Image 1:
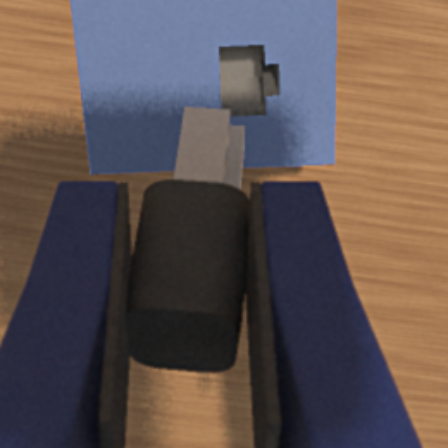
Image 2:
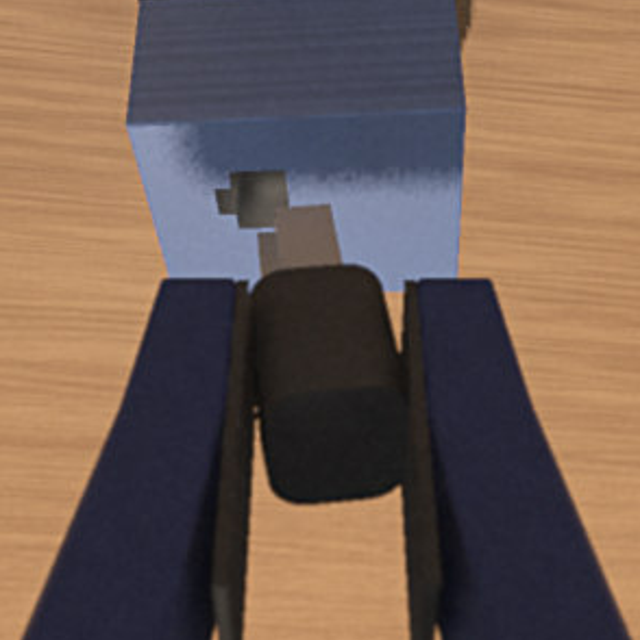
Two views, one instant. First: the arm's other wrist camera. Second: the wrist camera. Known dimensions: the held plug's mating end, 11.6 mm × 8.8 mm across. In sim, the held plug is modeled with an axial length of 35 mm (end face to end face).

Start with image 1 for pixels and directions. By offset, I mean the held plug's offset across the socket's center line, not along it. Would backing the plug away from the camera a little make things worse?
Yes
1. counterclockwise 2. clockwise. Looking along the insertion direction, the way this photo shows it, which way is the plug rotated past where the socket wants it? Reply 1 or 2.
2
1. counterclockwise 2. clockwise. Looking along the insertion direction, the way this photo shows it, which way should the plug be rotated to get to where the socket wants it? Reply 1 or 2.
1
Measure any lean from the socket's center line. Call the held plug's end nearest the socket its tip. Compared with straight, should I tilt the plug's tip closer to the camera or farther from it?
Farther from the camera.
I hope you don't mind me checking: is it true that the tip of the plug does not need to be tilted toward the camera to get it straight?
Yes
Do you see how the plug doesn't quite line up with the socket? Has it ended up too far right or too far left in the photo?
It's ended up too far left.
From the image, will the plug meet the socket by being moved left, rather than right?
No
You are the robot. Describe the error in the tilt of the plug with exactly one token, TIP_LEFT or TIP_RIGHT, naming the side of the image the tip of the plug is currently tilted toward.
TIP_RIGHT
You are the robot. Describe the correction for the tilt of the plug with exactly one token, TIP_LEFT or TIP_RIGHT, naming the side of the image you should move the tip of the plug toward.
TIP_LEFT
